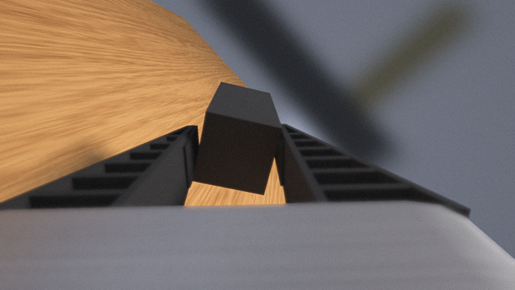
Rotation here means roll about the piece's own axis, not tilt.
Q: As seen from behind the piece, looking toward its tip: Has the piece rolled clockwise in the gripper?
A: yes
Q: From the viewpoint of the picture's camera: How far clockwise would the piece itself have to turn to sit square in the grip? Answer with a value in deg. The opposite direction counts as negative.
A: -14
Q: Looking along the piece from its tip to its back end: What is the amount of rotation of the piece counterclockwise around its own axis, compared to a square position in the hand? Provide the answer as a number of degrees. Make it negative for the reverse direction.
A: 14
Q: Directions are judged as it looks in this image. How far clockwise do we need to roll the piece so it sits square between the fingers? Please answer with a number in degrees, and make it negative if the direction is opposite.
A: -14
